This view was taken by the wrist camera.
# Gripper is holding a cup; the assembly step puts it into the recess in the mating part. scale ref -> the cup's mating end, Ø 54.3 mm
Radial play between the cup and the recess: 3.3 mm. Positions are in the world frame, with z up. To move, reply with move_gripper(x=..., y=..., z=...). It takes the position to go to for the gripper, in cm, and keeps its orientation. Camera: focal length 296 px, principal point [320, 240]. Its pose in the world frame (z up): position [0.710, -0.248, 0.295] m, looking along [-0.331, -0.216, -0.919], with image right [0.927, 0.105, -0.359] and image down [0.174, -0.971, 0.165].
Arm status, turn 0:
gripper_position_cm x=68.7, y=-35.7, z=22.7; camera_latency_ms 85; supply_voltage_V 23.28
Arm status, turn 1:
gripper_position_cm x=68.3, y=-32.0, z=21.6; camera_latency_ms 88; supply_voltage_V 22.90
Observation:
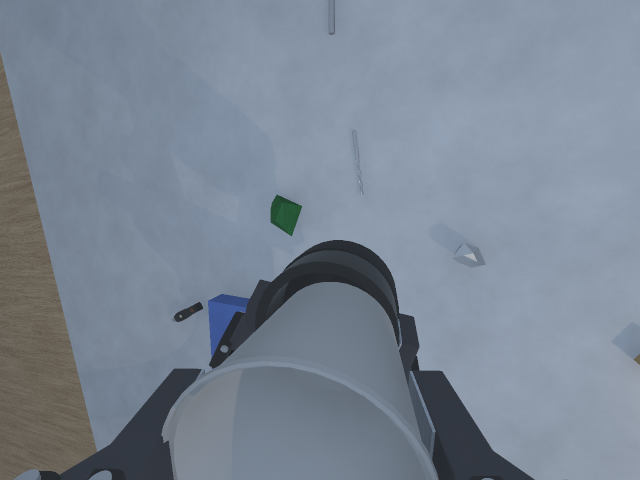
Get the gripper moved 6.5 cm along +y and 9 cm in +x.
move_gripper(x=77.3, y=-25.5, z=21.6)

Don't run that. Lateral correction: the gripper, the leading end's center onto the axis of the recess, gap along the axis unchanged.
move_gripper(x=67.7, y=-32.3, z=21.7)
